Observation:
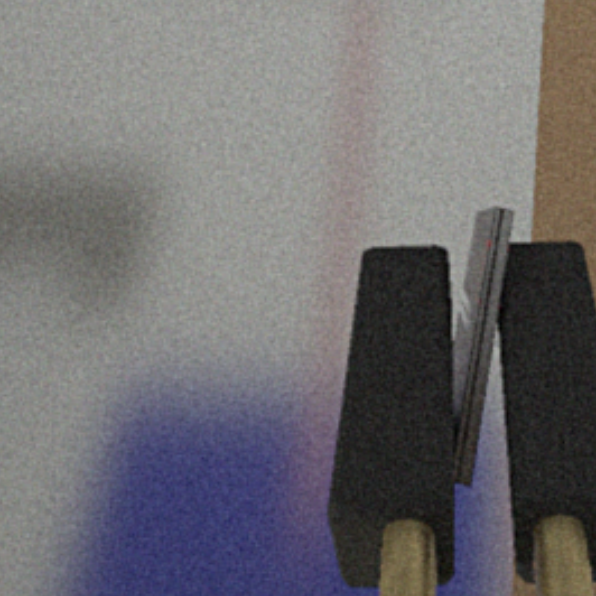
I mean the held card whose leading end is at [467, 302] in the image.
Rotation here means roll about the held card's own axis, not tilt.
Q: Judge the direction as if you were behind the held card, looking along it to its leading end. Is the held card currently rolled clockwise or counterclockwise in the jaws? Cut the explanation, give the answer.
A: clockwise

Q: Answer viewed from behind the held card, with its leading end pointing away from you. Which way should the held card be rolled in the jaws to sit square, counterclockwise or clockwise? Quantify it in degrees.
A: counterclockwise, 14°
